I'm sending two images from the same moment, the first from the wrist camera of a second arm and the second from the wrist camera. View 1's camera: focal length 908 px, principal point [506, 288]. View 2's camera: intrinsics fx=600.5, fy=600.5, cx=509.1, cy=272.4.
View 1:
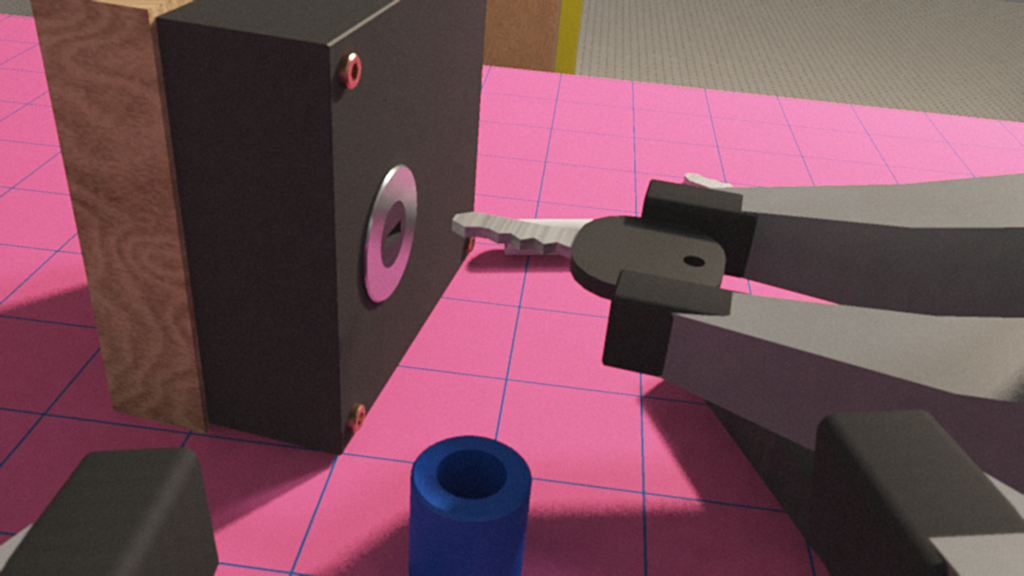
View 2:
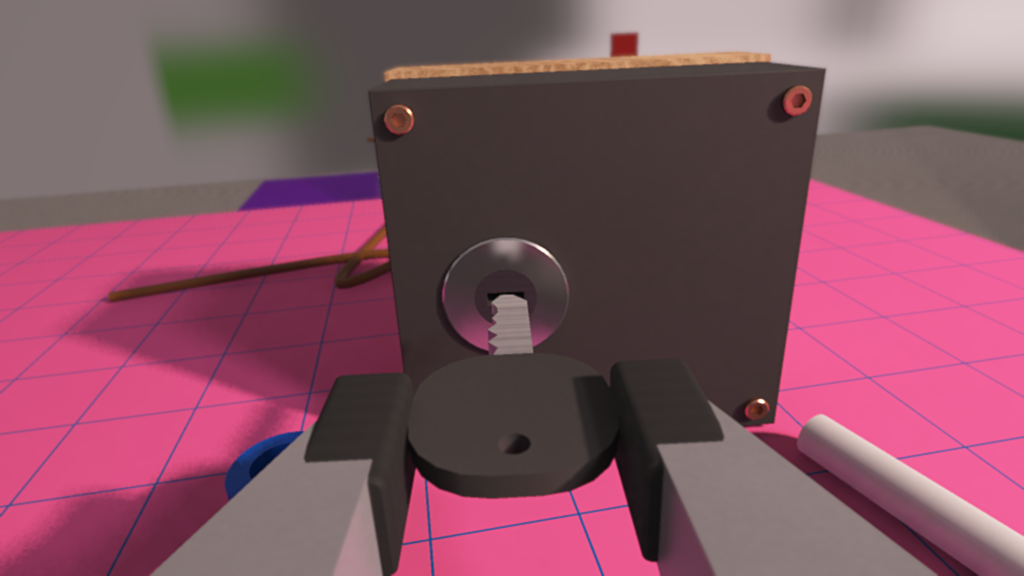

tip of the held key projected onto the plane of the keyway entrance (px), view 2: [505, 276]
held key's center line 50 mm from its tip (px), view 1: [720, 274]
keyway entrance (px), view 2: [505, 298]
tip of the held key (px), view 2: [506, 300]
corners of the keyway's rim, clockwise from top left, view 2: [486, 293], [524, 291], [524, 303], [487, 305]
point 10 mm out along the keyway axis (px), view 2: [506, 319]
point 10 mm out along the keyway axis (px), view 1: [442, 244]
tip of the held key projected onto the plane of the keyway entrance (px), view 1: [394, 210]
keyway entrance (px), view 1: [393, 234]
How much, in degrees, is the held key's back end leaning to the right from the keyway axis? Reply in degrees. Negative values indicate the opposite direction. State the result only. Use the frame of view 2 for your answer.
0
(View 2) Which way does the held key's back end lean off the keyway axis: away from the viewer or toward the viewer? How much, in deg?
0 deg
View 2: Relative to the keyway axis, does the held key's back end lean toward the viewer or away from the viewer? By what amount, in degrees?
0 deg
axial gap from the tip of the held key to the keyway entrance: 12.1 mm
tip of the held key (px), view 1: [454, 222]
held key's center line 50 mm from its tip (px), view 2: [516, 483]
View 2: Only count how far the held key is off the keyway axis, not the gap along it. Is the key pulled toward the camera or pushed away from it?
pulled
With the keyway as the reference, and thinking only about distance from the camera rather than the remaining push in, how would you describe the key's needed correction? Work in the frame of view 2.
Further from the camera
